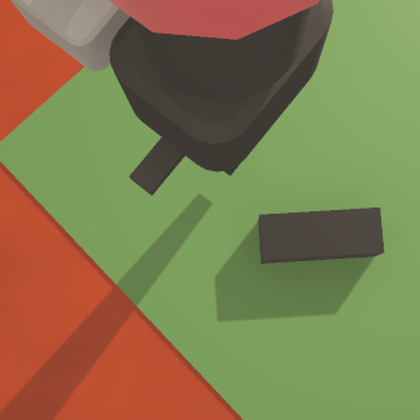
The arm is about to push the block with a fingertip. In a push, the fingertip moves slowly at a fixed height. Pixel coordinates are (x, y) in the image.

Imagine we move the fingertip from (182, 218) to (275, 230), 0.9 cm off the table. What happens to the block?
It slides along with almost no turn.
